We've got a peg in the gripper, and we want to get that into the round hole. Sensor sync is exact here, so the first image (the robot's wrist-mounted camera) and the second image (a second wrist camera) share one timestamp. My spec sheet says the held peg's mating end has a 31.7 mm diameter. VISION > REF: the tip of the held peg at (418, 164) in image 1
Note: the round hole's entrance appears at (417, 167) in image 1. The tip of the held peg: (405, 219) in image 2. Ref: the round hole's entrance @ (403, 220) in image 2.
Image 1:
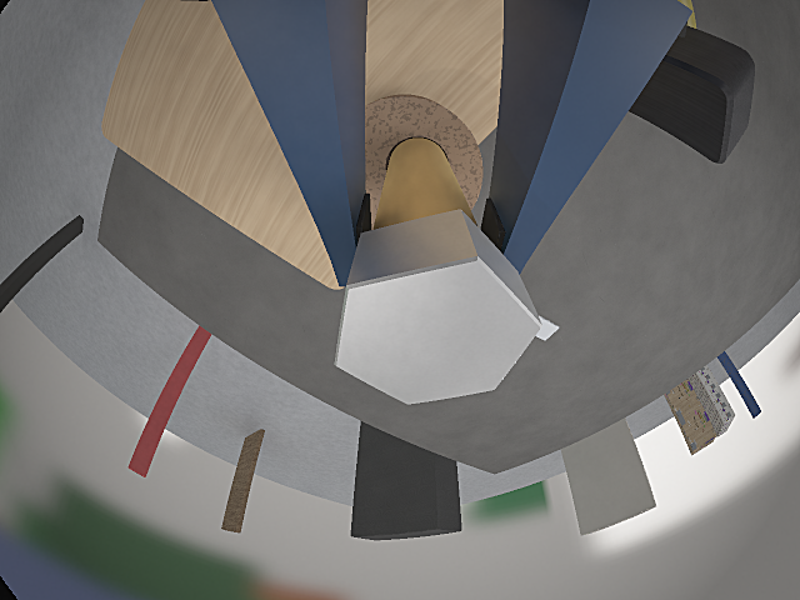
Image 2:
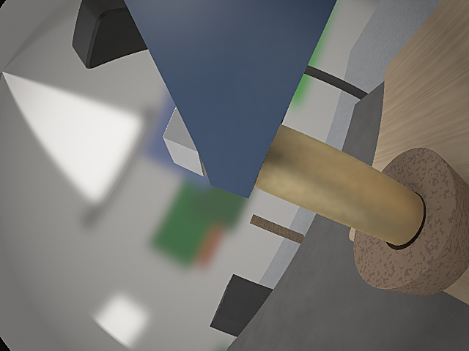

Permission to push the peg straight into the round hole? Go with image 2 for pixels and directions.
Yes. It's lined up and straight, so push it straight in.
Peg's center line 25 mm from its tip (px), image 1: (419, 177)
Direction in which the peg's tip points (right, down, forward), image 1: [0.00, -0.62, 0.78]
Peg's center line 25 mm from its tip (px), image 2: (377, 205)
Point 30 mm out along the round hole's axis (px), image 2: (369, 203)
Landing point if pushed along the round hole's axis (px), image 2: (405, 219)
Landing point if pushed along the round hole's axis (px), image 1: (418, 164)
